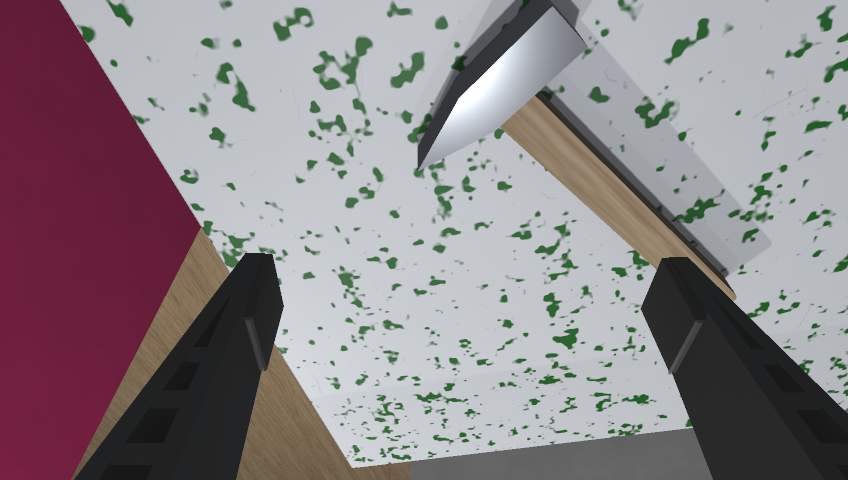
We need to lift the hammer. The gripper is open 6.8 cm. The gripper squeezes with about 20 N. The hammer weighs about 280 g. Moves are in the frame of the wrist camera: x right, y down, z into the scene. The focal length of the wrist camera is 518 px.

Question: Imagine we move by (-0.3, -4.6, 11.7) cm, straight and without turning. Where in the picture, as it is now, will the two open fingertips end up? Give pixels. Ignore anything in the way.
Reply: (351, 146) and (517, 148)

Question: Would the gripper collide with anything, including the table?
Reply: No.

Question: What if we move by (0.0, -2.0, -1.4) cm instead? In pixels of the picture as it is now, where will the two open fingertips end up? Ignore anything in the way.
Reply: (254, 160) and (688, 166)

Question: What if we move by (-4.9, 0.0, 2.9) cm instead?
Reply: (106, 270) and (392, 273)
